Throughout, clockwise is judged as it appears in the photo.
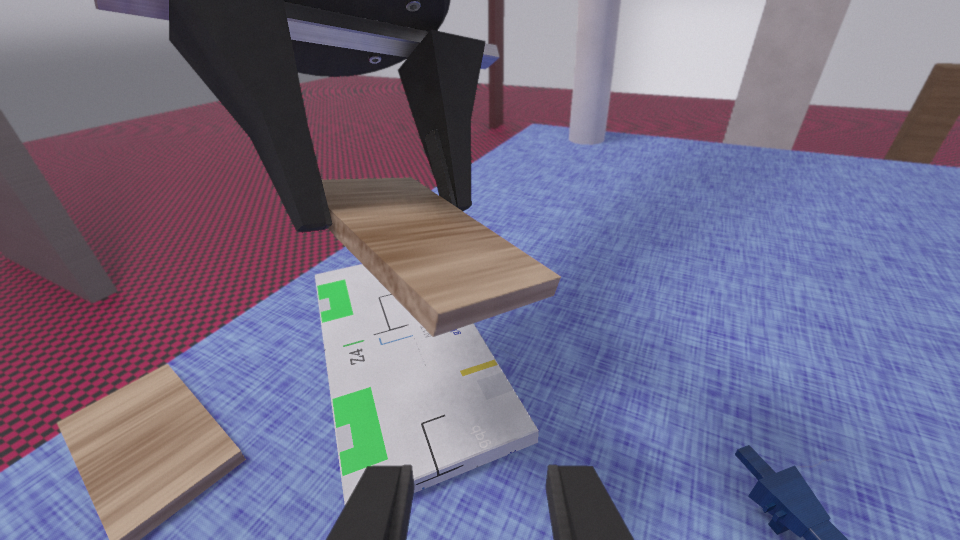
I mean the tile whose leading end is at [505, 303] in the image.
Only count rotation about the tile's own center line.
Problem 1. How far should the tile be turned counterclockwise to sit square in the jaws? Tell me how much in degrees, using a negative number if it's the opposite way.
2
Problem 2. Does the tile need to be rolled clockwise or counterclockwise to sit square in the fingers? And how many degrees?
counterclockwise, 2°
